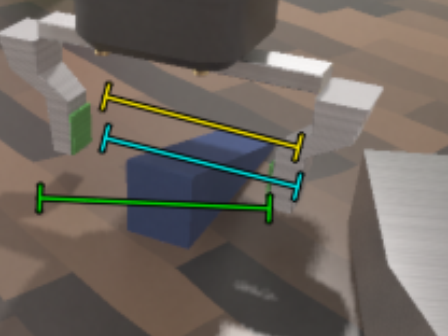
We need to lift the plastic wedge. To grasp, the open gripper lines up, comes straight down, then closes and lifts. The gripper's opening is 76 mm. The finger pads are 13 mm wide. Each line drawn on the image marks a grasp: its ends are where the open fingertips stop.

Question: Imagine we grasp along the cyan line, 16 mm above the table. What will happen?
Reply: It's held firmly, and lifts cleanly.
